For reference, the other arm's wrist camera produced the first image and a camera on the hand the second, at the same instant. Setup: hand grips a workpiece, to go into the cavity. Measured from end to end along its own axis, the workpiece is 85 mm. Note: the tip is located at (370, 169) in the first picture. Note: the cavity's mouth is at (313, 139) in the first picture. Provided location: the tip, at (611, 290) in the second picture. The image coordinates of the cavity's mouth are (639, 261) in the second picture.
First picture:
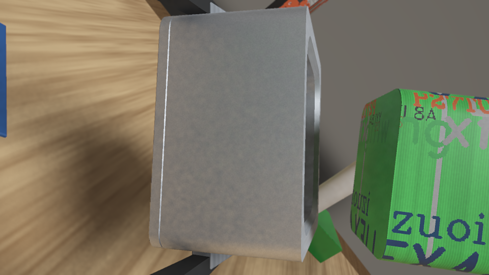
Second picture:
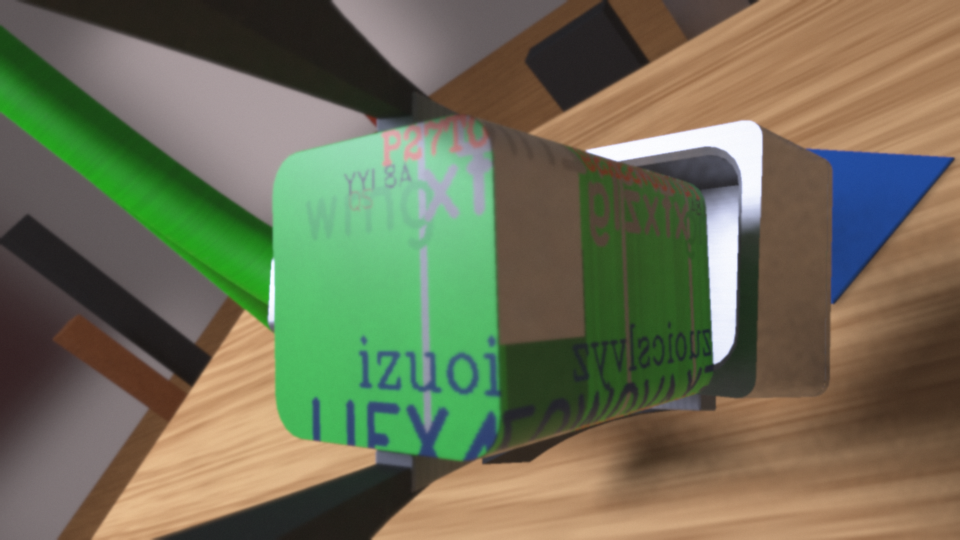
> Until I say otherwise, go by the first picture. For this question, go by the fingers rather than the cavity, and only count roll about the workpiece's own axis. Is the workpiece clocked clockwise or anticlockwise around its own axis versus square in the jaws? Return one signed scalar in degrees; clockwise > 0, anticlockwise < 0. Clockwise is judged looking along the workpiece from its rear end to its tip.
-2
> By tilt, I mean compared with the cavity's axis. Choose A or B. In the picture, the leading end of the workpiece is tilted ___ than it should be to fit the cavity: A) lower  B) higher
B
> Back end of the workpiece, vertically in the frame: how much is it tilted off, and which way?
6°, down
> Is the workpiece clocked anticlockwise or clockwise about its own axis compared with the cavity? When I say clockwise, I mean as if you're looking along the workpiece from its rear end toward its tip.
anticlockwise
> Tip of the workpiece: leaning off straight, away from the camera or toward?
Toward
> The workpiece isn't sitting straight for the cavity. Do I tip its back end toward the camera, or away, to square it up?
Toward
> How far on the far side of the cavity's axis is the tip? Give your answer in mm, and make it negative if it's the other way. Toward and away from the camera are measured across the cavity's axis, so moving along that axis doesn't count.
+5.3
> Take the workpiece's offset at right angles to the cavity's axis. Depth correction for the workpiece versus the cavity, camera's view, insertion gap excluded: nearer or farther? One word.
nearer
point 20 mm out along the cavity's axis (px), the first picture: (372, 140)
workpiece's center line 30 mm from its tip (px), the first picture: (458, 180)
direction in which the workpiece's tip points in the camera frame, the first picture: [-0.99, -0.12, 0.09]
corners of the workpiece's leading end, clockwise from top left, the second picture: (524, 201), (705, 177), (715, 397), (530, 387)
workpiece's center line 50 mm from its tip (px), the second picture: (496, 290)
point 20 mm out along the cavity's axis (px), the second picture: (595, 252)
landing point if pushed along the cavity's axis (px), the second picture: (655, 296)
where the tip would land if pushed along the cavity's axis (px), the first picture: (314, 167)
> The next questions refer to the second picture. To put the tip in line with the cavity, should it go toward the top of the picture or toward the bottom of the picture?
up
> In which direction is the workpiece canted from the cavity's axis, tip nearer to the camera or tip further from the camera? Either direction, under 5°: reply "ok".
further
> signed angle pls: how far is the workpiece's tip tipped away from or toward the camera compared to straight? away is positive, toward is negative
+11°
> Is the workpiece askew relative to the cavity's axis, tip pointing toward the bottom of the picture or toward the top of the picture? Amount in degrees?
up, 4°
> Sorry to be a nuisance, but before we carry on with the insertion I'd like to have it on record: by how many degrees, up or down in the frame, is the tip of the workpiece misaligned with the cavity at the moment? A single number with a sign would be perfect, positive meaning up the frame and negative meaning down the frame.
+4°
